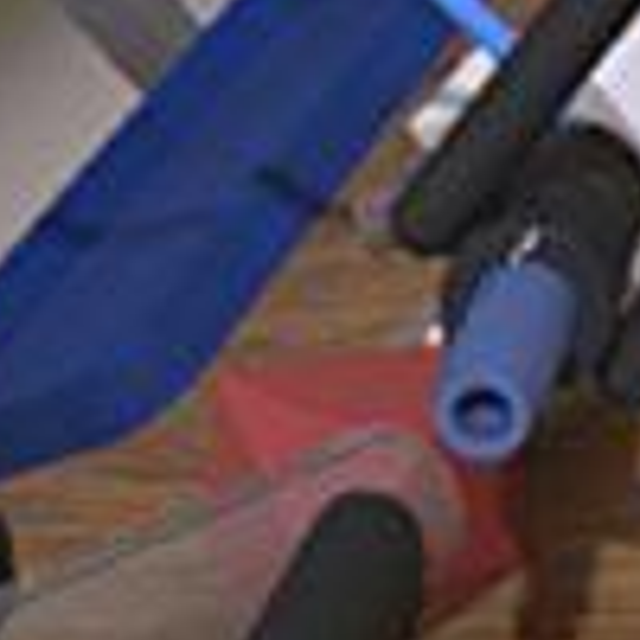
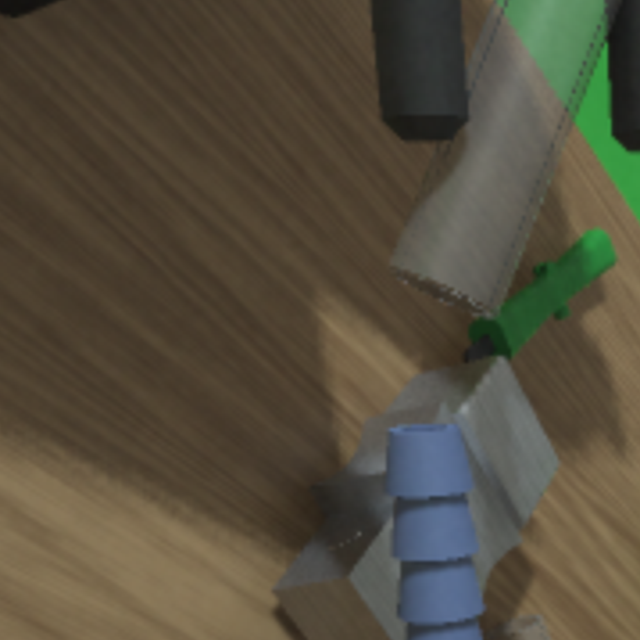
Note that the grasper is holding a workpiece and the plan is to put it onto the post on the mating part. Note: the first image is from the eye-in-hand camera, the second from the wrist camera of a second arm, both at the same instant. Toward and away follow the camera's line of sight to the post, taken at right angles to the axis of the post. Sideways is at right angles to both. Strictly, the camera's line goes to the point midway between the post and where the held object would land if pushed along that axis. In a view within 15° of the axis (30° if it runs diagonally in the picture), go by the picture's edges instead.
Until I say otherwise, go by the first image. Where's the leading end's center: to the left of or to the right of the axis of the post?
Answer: Left
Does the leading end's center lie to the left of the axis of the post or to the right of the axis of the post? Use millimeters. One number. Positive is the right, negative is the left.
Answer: -2.9
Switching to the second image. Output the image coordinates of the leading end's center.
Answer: (442, 295)
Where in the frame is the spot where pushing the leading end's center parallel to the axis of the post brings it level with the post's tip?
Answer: (453, 423)
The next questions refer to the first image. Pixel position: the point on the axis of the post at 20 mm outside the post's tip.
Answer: (440, 511)
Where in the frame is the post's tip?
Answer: (482, 415)
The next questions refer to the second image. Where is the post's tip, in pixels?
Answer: (424, 428)
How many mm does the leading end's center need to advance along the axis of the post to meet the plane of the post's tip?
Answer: 13.8 mm
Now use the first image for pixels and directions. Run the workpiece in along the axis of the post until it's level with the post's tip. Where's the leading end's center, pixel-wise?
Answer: (431, 435)
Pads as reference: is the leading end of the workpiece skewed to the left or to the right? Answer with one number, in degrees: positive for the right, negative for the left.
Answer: 27
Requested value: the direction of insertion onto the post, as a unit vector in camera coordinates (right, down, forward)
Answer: [-0.01, -0.30, 0.95]
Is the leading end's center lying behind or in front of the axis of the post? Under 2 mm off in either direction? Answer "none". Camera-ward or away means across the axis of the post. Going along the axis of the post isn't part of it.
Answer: Behind
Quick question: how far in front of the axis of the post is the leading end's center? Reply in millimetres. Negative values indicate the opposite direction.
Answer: -3.3
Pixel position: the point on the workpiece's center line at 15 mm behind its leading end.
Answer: (262, 569)
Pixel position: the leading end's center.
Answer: (400, 501)
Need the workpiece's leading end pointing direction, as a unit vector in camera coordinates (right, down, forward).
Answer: [0.45, -0.24, 0.86]
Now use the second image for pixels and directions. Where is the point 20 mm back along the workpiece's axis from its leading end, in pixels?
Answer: (510, 122)
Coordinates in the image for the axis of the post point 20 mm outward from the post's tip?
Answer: (406, 234)
